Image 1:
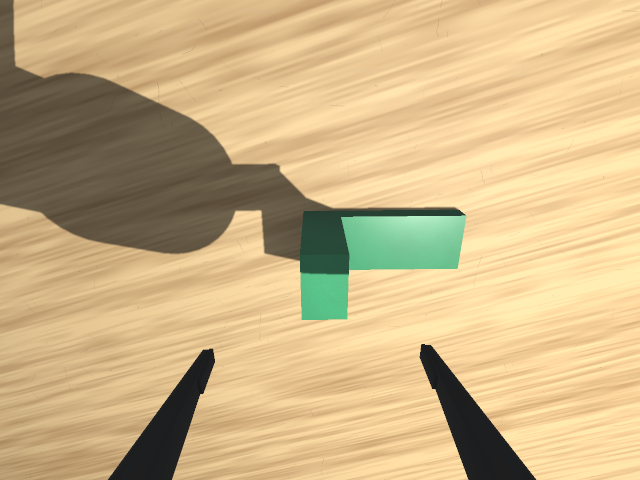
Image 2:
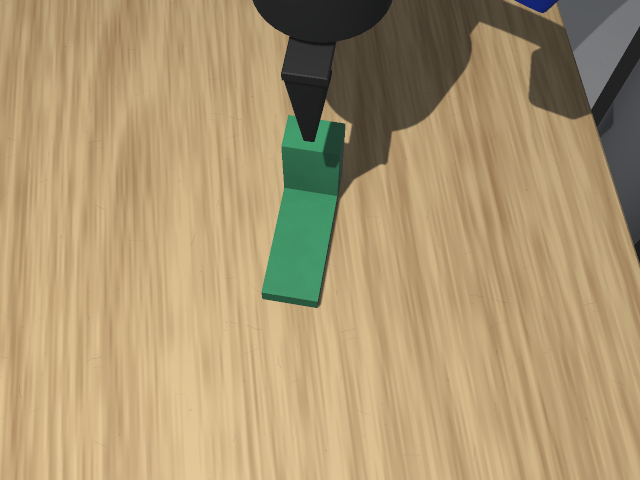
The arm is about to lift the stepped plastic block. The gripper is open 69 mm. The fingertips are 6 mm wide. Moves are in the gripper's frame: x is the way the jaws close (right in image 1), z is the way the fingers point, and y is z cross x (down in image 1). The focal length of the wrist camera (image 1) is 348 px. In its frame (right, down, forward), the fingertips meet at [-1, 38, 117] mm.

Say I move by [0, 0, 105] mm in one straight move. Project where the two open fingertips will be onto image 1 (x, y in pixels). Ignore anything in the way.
[259, 236] and [371, 234]

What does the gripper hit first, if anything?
The stepped plastic block
